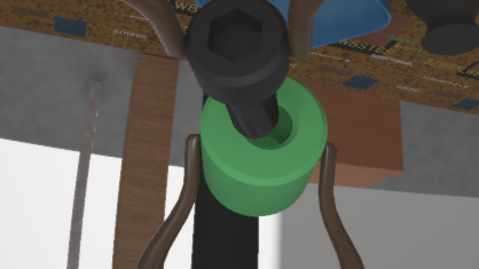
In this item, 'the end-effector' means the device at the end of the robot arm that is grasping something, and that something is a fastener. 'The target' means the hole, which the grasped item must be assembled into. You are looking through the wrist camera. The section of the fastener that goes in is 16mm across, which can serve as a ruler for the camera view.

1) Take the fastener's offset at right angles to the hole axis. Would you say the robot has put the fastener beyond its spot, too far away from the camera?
No
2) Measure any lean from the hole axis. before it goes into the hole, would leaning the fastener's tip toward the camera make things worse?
no
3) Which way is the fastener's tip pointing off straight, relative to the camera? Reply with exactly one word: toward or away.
away
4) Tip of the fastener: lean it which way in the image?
Left
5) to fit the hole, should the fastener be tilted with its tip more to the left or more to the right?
left
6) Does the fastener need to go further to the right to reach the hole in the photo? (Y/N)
Y
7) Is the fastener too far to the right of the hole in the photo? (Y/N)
N
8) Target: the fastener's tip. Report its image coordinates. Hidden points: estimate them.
(255, 117)
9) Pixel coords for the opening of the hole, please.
(269, 121)
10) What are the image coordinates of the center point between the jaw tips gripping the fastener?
(238, 51)
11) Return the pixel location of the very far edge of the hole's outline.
(272, 100)
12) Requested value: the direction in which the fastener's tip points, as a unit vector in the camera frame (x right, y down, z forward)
[0.00, 0.38, 0.93]
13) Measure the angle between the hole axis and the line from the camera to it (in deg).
25
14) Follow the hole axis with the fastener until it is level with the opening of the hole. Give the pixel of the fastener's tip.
(254, 122)
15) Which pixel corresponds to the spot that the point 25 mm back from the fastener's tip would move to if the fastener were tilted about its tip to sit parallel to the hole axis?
(261, 80)
